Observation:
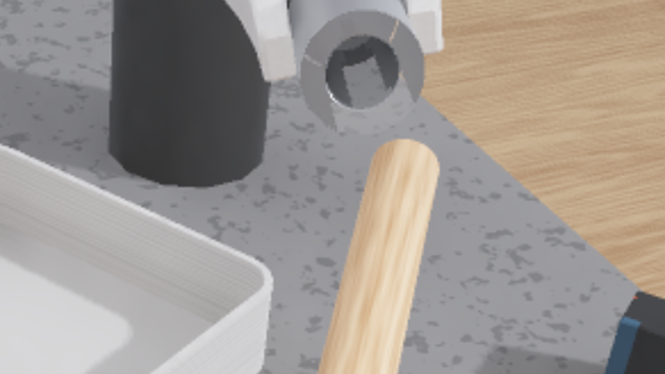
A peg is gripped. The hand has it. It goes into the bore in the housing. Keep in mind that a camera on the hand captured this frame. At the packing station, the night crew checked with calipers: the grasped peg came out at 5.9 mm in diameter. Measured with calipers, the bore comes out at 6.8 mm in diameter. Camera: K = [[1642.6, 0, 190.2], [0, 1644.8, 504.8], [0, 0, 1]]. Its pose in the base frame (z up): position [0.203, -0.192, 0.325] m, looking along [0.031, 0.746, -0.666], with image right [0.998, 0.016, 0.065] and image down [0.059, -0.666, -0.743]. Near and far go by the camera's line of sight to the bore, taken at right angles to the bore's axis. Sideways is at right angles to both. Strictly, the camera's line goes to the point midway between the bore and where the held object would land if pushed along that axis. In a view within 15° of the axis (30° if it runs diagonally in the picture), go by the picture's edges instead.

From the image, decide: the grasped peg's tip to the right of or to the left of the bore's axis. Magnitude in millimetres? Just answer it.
right, 1.0 mm
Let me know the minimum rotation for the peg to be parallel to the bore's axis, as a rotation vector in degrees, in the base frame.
[-18, 2, 11]
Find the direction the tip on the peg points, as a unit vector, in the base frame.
[0.20, 0.97, 0.12]
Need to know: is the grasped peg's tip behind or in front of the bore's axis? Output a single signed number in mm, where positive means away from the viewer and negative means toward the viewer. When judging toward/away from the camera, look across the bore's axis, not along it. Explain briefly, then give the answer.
Tip at (405, 167), bore at (362, 73)
Gap along the axis ≈ 15.4 mm
Pushed straight in, it lands at (387, 114)
Its miss has a component of 47.3 px away from the viewer
Scale that way ≈ 10.4 px/mm
Offset = 47.3 / 10.4 = 4.5 mm
Answer: +4.5
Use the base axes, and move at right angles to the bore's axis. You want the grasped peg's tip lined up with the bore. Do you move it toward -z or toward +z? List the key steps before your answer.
Move to the right ≈ -1.0 mm, along [0.91, 0.08, 0.41]
Move away from the viewer ≈ -4.5 mm, along [0.42, -0.18, -0.89]
z: -1.0 × 0.41 + -4.5 × -0.89 = 3.6 mm
Answer: +z
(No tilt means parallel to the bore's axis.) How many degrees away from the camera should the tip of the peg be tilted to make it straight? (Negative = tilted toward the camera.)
12°
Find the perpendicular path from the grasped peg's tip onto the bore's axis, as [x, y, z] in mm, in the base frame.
[-2.8, 0.8, 3.6]
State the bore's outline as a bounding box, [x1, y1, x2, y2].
[325, 36, 399, 109]
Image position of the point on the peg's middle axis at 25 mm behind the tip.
(360, 361)
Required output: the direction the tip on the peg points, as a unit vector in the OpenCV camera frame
[0.22, -0.72, 0.65]
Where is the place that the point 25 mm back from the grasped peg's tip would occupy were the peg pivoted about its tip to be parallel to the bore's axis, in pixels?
(442, 279)
